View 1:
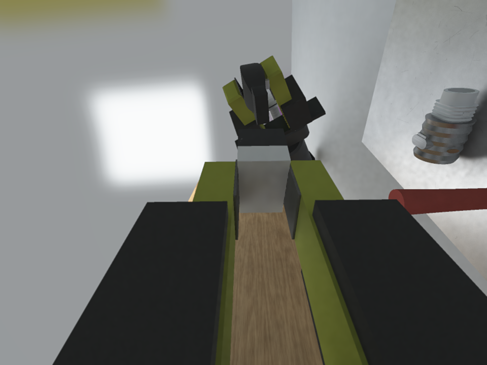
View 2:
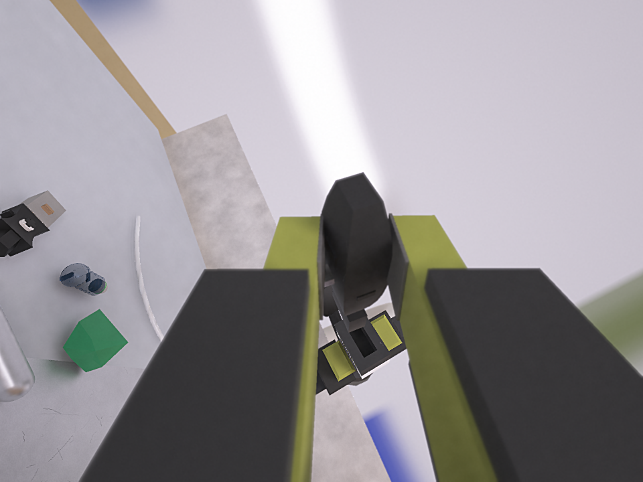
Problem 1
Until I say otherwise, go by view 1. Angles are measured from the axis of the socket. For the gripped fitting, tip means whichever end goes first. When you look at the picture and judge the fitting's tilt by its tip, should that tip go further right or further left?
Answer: The tip should go further left.
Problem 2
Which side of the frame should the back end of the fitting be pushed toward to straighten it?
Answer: Right
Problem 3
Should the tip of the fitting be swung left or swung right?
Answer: It should be swung left.
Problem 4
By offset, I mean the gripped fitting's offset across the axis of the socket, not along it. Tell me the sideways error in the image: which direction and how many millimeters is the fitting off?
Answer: Right, 4.5 mm
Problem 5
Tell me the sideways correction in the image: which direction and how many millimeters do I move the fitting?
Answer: Left, 4.5 mm
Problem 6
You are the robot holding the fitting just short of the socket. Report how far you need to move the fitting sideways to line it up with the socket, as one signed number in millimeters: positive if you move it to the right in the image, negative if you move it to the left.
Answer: -4.5 mm
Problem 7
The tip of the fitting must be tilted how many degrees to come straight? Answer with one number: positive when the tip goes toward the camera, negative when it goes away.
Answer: -1.9°
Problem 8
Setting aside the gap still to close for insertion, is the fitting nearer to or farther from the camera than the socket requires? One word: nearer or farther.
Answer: nearer
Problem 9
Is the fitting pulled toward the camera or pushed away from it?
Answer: pulled
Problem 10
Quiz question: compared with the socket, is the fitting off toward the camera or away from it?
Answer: Toward it
